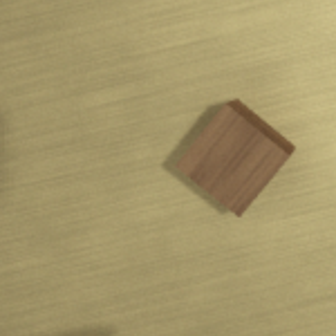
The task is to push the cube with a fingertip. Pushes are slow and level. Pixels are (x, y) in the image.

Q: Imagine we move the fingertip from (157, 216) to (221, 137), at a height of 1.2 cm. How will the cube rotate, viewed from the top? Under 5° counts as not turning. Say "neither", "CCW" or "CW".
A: CW
